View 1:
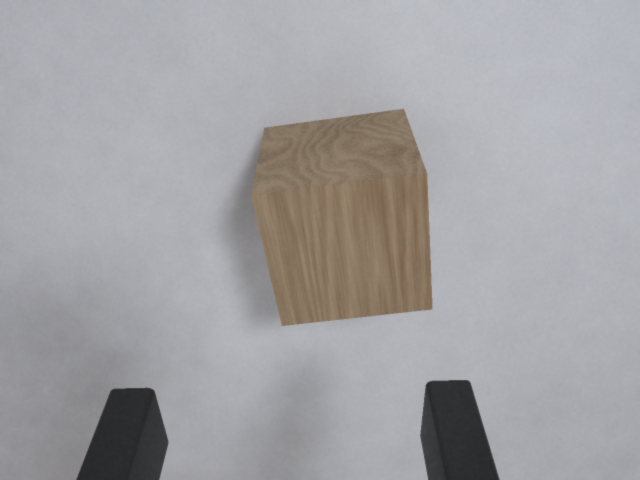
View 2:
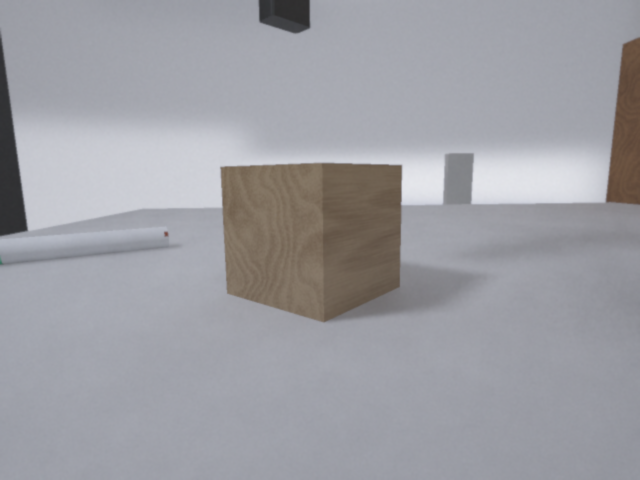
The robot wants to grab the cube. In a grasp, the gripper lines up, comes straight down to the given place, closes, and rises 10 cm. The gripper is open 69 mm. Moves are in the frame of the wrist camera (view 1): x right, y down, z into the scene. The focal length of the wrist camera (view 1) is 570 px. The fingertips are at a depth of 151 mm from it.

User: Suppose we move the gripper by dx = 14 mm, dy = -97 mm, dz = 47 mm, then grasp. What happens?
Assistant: The fingers miss it, and close on air.

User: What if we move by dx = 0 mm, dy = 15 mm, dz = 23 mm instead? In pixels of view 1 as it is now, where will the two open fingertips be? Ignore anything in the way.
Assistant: (183, 444) and (408, 438)

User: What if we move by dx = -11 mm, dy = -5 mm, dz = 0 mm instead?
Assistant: (119, 400) and (380, 393)

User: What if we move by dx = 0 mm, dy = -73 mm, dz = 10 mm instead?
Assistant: (172, 148) and (415, 141)

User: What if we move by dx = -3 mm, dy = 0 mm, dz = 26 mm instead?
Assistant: (176, 391) and (399, 385)

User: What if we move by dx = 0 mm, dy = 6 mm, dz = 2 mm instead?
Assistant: (164, 437) and (421, 431)
